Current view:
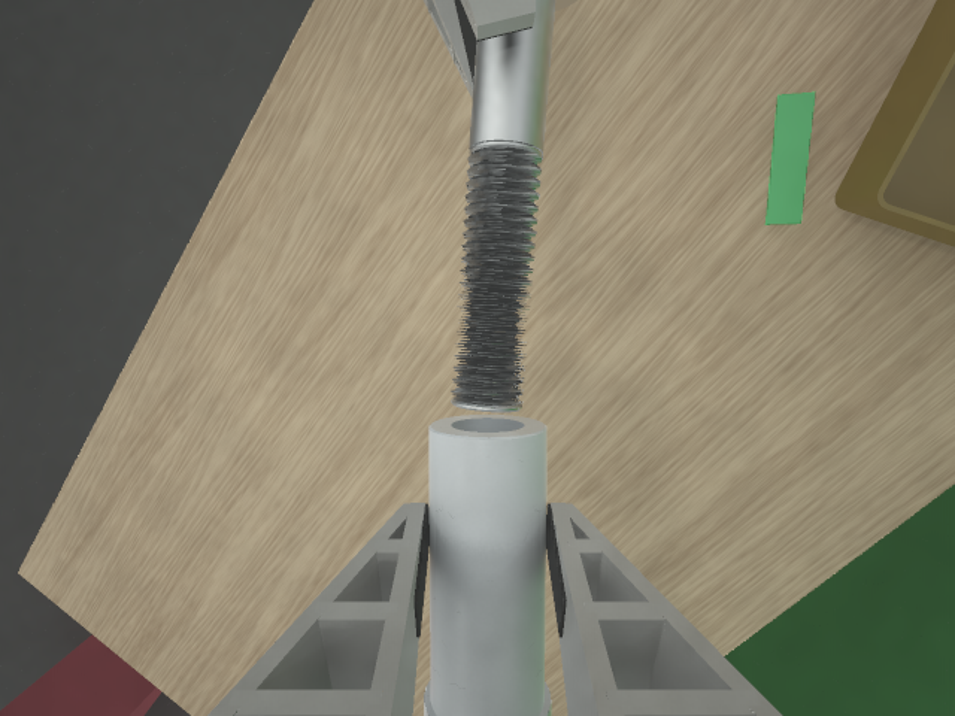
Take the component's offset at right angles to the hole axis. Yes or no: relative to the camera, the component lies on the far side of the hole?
No
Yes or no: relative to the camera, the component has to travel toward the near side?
No
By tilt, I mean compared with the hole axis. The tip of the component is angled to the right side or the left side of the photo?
It is angled to the left side.
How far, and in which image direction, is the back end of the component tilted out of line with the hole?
4° to the right
